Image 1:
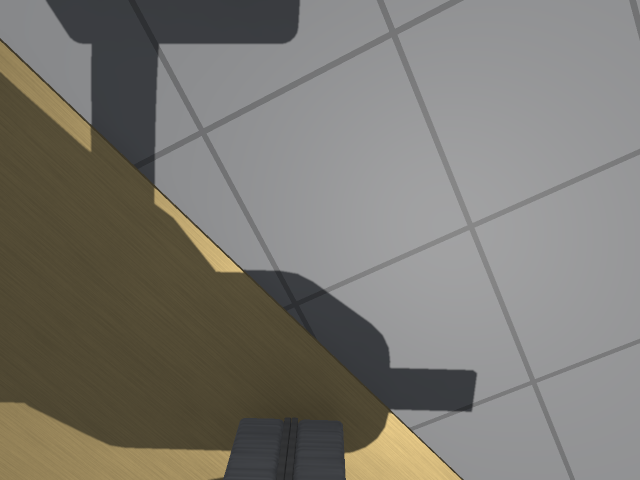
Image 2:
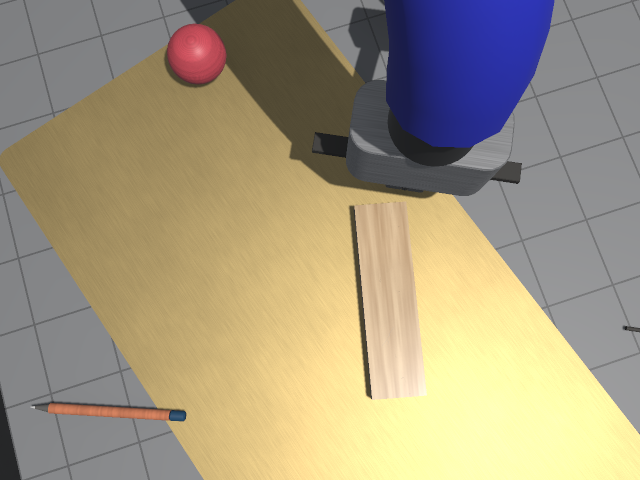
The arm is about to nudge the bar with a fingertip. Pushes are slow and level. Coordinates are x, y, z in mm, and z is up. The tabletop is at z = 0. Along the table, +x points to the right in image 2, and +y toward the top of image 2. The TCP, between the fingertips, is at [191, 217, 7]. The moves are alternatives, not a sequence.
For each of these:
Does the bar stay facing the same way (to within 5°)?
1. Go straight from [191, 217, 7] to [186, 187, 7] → Yes.
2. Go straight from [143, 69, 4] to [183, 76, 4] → No.
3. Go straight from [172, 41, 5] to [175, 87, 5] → Yes.
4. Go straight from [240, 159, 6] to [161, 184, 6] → No.
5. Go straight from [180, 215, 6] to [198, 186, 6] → No.
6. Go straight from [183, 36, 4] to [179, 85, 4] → Yes.
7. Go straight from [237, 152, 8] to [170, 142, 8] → No.
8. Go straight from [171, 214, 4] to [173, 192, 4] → Yes.
